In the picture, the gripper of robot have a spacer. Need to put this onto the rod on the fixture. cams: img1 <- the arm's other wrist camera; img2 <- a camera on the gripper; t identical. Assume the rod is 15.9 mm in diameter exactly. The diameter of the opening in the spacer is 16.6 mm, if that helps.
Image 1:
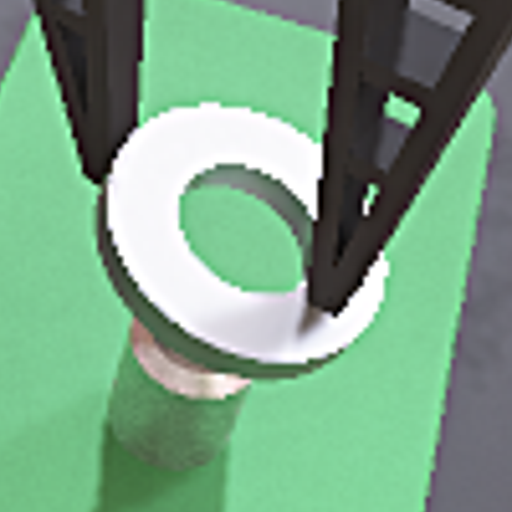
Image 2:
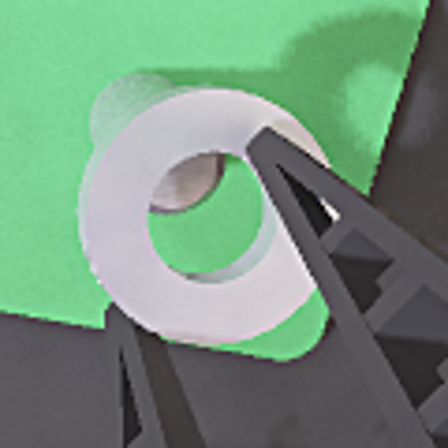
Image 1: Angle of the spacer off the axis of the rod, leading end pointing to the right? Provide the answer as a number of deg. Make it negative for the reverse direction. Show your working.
Leading end at [233, 249]
10 mm back along its center line: [270, 200]
If it were straight, that would be at [253, 193]
The difference has a component of 18.2 px to the right
At about 9.62 px/mm, that's 18.2 / 9.62 = 1.9 mm
Its tail end leans asin(1.9 / 10) = 11° that way, so its leading end points to the left
Answer: -11
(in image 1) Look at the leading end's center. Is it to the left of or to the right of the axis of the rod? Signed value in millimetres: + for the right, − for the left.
0.4
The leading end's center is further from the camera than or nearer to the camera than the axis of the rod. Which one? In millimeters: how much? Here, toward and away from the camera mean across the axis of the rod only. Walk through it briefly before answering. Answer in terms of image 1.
Image 1: leading end at [233, 249], rod at [200, 329]
Image 2: leading end at [200, 209], rod at [174, 169]
Let g be the gap along the axis, d the offset away from image 1's camera, and s the offset to the right in image 1
s ≈ 0.4 mm
In image 1 it looks 9.3 mm out along the axis: 0.58 g + 0.81 d = 9.3
In image 2 it looks 5.9 mm out along the axis: 0.47 g - 0.69 d - 0.56 s = 5.9
Solving: g = 14.6 mm, d = 1.0 mm
Answer: 1.0 mm further
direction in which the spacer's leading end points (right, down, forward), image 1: [-0.33, 0.54, 0.77]
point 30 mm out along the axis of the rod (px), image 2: [248, 269]
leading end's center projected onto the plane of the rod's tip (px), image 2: [168, 164]
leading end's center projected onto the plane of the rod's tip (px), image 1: [206, 323]
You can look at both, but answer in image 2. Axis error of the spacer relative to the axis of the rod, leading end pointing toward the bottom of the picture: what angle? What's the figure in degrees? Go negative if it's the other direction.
11
